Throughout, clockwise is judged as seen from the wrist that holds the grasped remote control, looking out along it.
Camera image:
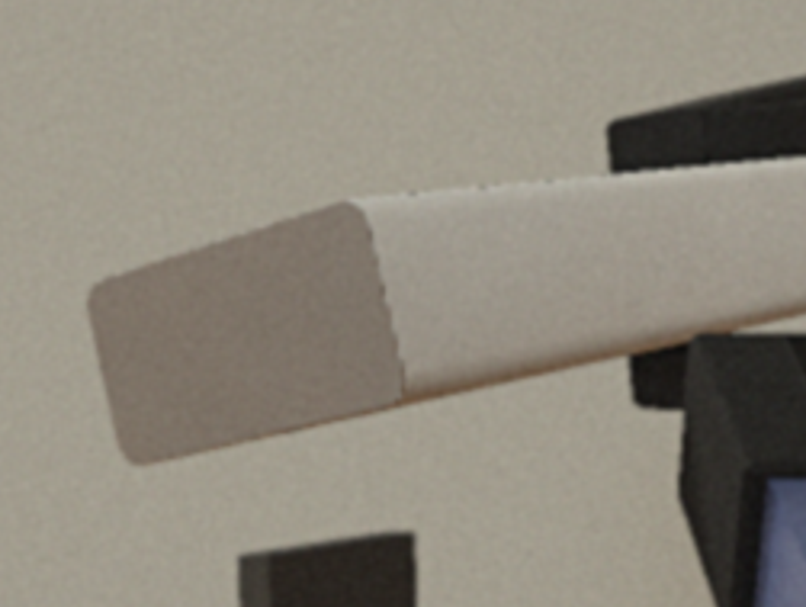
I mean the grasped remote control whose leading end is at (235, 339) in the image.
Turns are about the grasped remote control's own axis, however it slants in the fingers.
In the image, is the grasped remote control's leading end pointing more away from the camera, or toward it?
Toward
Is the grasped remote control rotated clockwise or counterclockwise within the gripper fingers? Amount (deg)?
Clockwise, 10°
